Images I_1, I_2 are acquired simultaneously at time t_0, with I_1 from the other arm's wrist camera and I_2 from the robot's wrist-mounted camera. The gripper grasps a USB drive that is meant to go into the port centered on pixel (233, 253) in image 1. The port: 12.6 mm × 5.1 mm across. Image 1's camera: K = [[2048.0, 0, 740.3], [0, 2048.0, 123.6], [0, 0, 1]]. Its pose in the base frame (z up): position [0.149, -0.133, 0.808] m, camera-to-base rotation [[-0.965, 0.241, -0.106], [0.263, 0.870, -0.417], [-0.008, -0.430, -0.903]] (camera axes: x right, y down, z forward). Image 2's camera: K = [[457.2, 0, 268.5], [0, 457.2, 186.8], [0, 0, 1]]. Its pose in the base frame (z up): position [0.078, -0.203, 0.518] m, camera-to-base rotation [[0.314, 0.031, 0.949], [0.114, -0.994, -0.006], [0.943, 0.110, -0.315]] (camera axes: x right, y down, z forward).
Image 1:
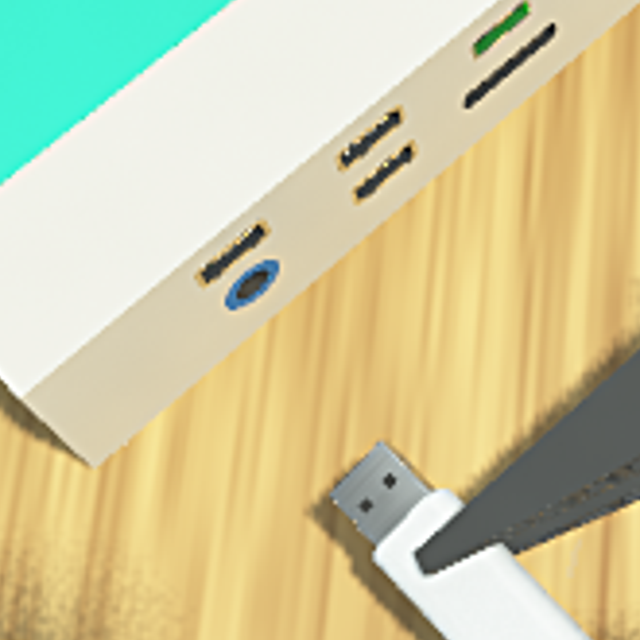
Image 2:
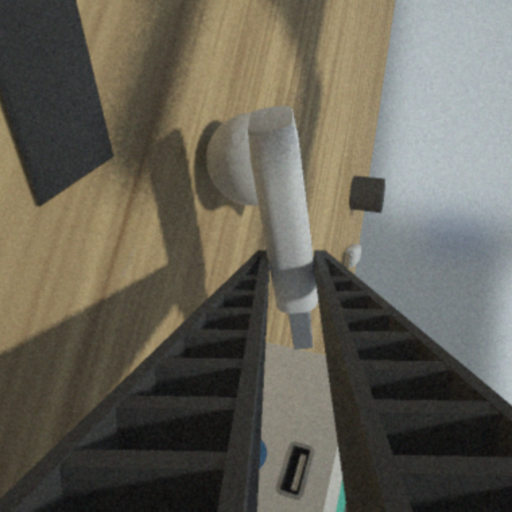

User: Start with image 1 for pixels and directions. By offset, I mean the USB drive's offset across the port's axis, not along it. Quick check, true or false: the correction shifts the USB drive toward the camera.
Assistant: False
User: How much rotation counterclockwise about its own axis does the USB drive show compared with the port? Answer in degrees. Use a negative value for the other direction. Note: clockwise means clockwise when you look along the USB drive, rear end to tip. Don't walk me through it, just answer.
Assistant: 18
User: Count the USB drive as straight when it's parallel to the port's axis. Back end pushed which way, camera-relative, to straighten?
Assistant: Toward the camera.
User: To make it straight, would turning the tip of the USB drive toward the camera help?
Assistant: No
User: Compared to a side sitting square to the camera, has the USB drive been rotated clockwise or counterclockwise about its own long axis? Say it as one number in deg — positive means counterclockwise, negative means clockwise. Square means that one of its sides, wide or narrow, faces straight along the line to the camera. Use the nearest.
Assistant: 14
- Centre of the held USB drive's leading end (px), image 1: (358, 466)
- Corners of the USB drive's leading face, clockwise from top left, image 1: (380, 439), (389, 439), (337, 494), (327, 494)
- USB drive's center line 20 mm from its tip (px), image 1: (444, 558)
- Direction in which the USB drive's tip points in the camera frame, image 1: [-0.71, -0.67, 0.22]
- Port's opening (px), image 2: (295, 469)
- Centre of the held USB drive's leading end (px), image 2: (302, 330)
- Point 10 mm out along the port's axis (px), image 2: (294, 446)
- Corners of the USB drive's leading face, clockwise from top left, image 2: (292, 313), (310, 312), (313, 348), (293, 350)
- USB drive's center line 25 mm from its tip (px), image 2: (289, 244)
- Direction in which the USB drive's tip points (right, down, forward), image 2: [0.14, 0.88, 0.44]
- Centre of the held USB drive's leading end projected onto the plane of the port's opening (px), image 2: (305, 439)
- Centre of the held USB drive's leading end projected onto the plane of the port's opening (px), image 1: (190, 287)
